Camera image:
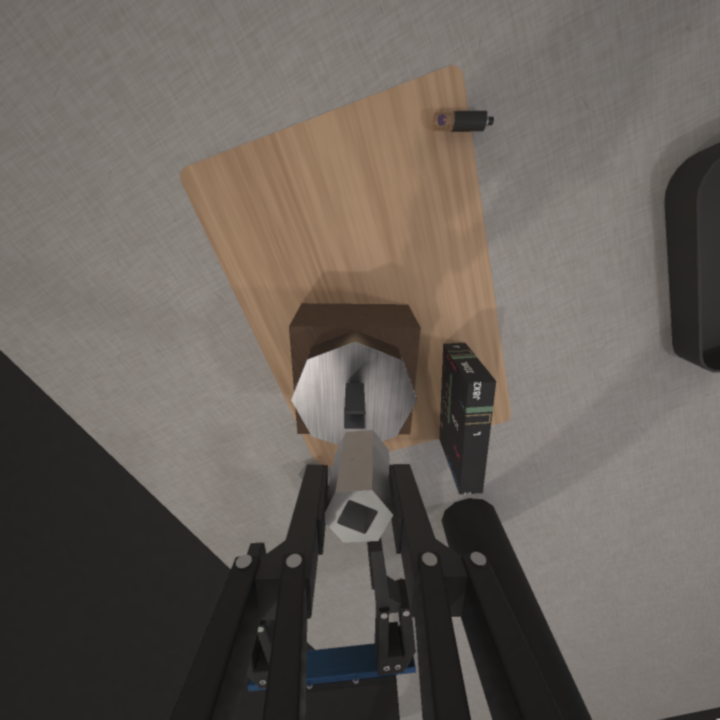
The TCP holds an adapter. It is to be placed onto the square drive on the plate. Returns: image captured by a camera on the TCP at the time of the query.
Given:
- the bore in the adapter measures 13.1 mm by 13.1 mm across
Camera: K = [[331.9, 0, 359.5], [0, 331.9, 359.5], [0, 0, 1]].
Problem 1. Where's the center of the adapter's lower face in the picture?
(361, 451)
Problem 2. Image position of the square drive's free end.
(354, 421)
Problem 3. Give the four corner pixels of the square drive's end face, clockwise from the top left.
(345, 413), (364, 413), (363, 428), (345, 428)
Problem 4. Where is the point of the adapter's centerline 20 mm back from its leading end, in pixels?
(360, 474)
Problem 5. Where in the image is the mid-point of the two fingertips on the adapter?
(358, 480)
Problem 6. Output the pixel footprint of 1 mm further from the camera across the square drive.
1.4
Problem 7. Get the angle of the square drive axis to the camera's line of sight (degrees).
35
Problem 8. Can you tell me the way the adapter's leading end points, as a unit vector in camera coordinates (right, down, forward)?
[0.05, -0.30, 0.95]
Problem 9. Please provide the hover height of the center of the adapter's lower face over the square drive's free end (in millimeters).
20.1
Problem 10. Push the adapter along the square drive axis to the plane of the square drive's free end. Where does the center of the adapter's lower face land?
(361, 428)
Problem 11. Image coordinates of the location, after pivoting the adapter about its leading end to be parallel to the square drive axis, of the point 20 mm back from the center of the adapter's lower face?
(362, 479)
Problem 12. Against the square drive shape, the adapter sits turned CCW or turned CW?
CW
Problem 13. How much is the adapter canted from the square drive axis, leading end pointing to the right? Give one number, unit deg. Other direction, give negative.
+3
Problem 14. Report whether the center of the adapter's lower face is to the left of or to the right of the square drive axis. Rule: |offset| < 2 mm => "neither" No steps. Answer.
Right
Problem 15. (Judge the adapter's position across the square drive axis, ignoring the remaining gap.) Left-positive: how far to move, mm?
3.7 mm
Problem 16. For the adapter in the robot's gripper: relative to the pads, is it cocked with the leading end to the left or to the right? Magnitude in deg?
4 degrees right
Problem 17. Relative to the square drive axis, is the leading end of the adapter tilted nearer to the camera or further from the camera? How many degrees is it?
8 degrees further
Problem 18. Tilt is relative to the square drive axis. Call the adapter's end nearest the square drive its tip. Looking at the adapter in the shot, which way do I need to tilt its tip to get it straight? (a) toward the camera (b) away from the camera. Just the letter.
a
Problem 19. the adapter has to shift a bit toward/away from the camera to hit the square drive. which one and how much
toward, 5.2 mm
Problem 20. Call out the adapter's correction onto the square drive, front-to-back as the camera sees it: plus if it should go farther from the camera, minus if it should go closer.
-5.2 mm
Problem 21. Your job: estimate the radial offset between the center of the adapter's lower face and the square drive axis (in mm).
6.4
